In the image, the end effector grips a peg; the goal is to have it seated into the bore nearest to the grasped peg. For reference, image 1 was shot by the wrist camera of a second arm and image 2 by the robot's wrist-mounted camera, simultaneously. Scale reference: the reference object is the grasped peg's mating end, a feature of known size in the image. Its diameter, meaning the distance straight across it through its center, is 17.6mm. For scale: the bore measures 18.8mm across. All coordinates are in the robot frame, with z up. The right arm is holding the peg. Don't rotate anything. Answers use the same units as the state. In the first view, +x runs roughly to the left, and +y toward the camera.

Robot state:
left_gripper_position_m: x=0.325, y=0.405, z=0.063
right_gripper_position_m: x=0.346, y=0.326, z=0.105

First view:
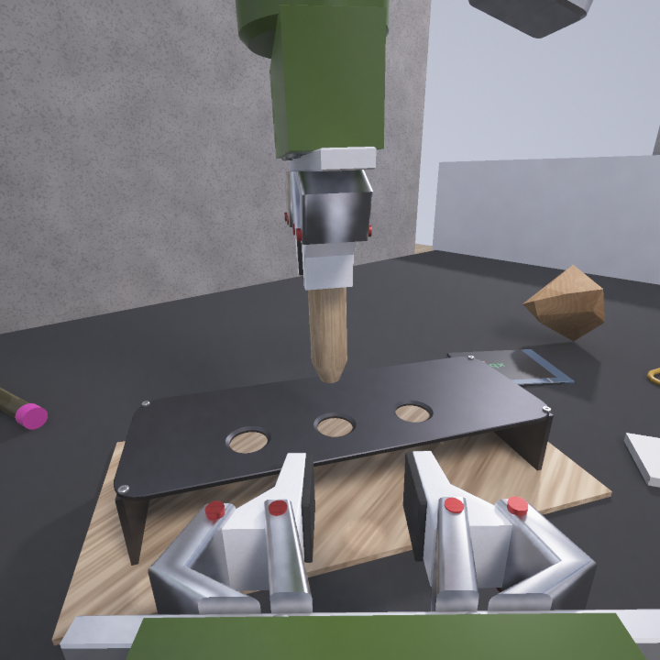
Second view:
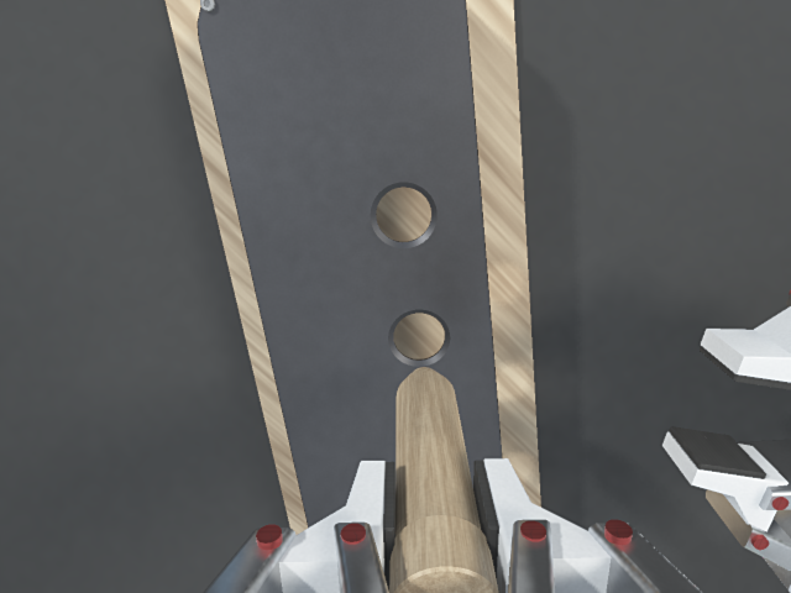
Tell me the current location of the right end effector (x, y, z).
x=0.346, y=0.326, z=0.105
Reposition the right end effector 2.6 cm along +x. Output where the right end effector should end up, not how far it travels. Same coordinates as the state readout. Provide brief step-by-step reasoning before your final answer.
Now at x=0.346, y=0.326, z=0.105
Move by x=0.026, y=0.000, z=0.000
x: 0.346 + 0.026 = 0.372
y: 0.326 + 0.000 = 0.326
z: 0.105 + 0.000 = 0.105
So: x=0.372, y=0.326, z=0.105
